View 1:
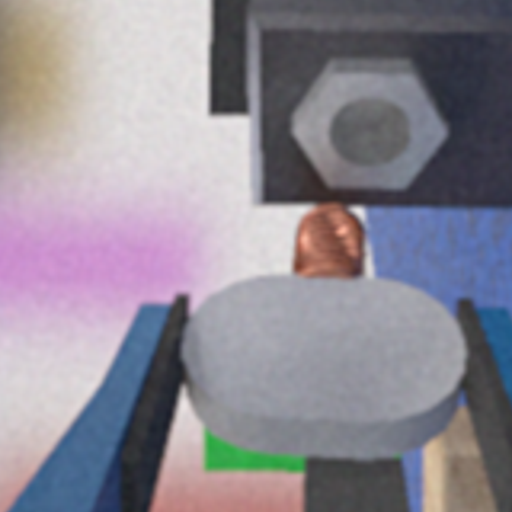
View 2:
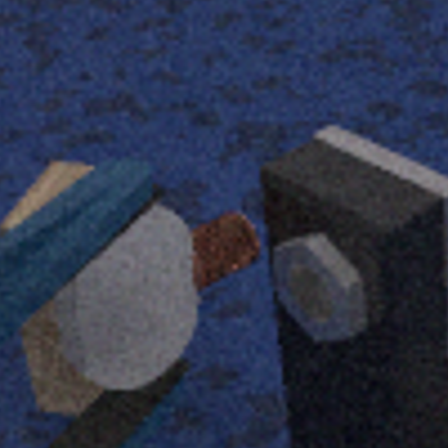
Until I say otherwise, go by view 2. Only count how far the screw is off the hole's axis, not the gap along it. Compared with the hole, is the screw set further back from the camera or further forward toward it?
Further back

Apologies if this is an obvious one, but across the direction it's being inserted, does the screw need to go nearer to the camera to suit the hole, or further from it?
nearer

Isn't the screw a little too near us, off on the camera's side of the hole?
No

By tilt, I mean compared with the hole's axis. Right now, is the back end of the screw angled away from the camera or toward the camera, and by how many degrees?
Toward the camera, 2 degrees

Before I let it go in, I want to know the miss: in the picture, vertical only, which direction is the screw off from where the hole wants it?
Up

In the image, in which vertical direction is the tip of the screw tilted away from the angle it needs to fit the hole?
Down

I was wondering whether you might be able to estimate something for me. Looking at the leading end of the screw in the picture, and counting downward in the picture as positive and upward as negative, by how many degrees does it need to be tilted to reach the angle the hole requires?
-2°

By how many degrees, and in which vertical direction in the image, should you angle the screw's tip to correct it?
2° up
